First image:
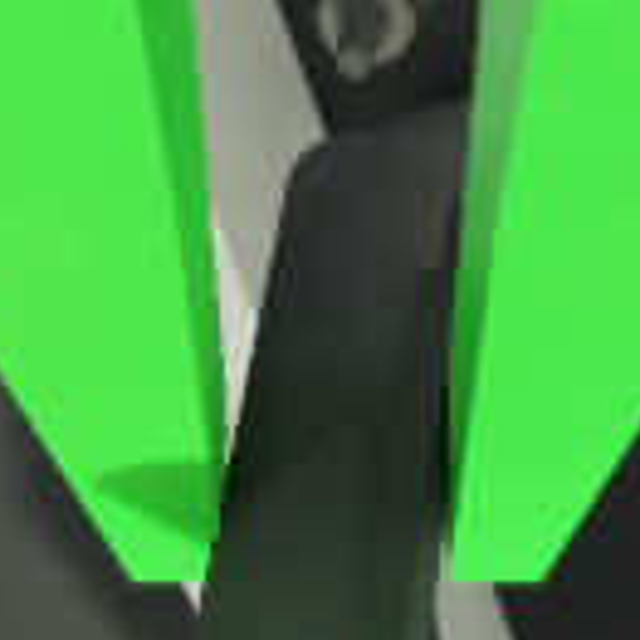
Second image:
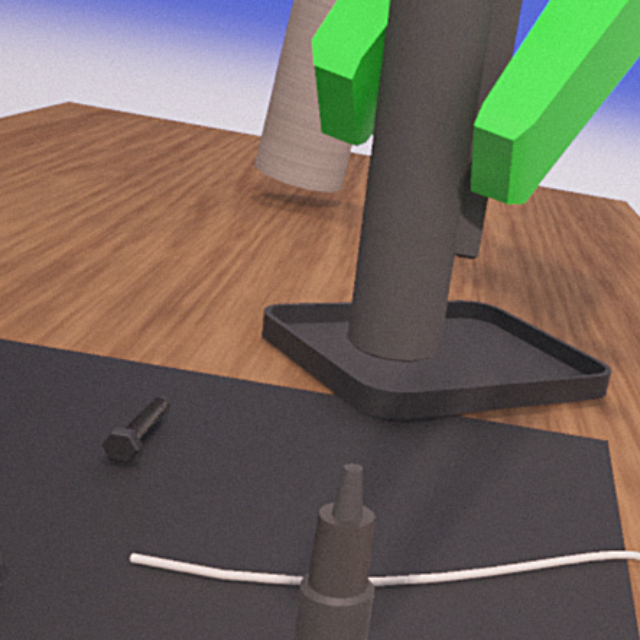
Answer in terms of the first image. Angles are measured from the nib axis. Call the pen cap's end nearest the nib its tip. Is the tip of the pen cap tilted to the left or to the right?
The tip is tilted to the left.

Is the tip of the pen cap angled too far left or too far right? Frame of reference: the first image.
Too far left

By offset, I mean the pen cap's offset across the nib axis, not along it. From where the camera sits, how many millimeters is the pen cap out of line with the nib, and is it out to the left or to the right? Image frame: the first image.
2.9 mm, to the right

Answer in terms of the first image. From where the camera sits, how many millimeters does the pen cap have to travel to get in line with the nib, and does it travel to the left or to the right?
2.9 mm, to the left

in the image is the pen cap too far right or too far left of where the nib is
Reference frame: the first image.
too far right

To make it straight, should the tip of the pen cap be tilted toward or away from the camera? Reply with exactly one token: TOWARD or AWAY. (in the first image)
AWAY
